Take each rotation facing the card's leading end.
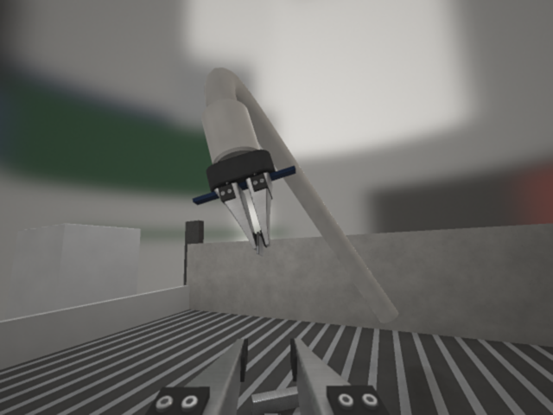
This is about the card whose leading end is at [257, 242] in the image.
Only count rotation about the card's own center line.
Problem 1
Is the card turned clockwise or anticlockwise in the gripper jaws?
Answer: clockwise
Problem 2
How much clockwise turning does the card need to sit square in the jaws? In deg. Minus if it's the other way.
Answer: -15.5
